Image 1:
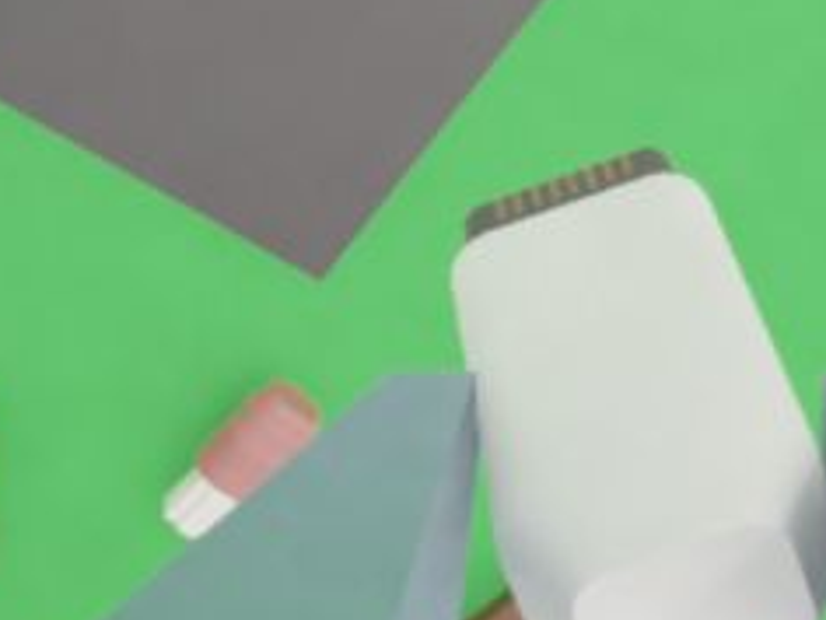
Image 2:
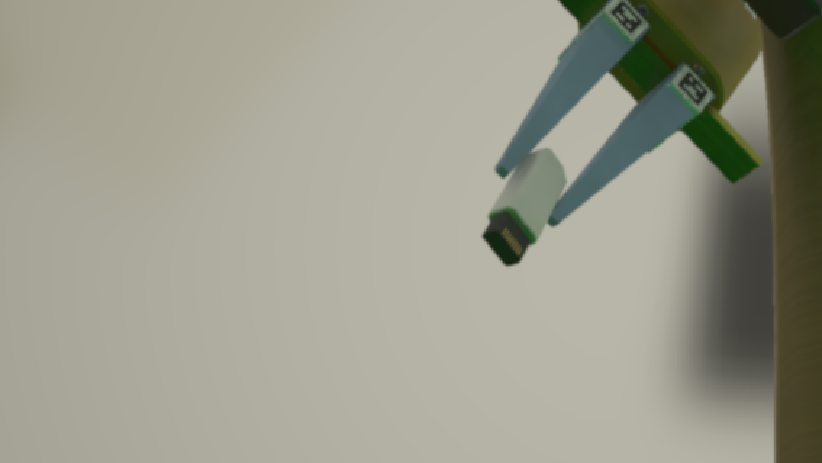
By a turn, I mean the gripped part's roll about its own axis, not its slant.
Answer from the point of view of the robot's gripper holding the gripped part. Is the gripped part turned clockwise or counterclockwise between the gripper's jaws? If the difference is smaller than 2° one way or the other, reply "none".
Counterclockwise
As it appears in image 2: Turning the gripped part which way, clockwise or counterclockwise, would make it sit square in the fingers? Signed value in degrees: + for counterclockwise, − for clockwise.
18
